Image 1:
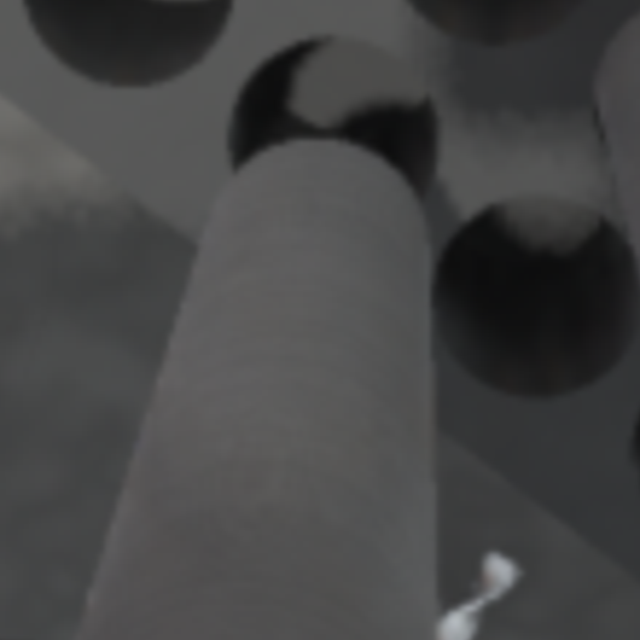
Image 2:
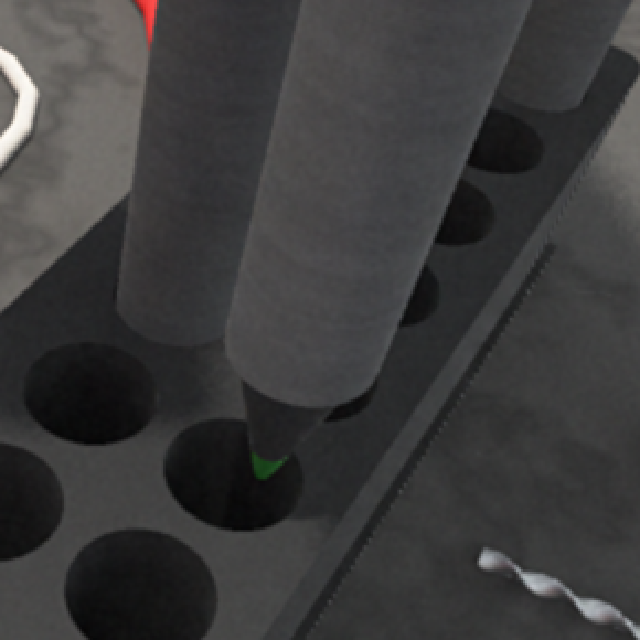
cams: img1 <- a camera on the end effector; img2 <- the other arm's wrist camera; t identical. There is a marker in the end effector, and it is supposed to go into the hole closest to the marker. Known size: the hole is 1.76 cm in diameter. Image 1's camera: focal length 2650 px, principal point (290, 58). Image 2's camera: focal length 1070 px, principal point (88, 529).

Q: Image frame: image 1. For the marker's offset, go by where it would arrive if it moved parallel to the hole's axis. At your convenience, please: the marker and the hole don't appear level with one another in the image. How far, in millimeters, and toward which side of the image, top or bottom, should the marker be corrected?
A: Toward the top, 3 mm

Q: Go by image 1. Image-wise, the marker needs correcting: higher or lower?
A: Higher
